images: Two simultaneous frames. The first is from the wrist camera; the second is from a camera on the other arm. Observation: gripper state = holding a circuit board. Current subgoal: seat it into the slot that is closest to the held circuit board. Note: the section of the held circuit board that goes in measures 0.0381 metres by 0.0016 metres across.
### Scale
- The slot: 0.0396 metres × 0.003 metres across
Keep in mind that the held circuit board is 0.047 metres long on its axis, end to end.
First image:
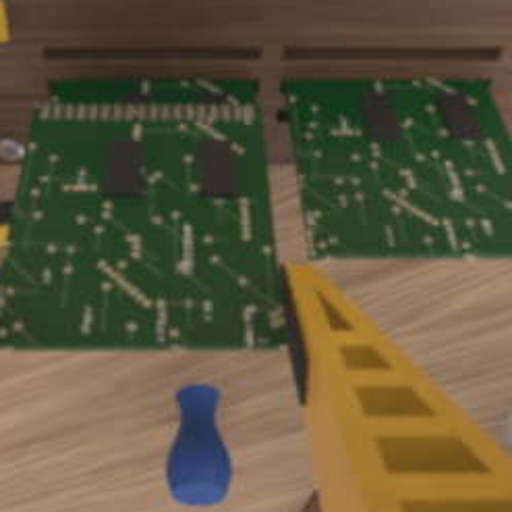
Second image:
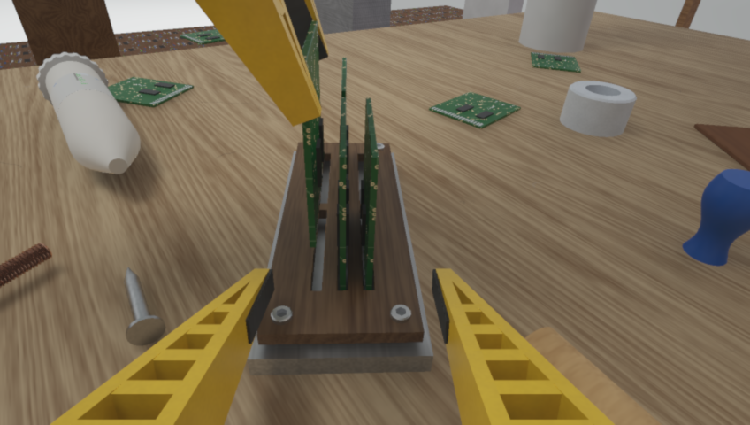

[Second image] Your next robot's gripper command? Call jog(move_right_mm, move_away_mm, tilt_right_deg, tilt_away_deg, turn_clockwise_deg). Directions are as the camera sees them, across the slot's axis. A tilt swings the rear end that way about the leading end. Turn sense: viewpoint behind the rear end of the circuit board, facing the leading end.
jog(0.3, 0.4, 0, 0, 0)
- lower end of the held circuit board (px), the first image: [147, 107]
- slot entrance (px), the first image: [152, 55]
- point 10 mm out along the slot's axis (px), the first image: [151, 89]
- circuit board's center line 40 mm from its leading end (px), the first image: [137, 302]
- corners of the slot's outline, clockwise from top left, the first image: [43, 48], [261, 48], [260, 61], [45, 61]
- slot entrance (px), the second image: [319, 245]
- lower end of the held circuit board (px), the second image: [317, 206]
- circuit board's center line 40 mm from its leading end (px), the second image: [310, 68]
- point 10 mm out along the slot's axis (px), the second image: [318, 219]
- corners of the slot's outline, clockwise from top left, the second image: [318, 209], [327, 209], [321, 290], [310, 290]
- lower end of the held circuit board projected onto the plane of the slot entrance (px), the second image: [318, 245]
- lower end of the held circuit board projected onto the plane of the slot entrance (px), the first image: [150, 53]
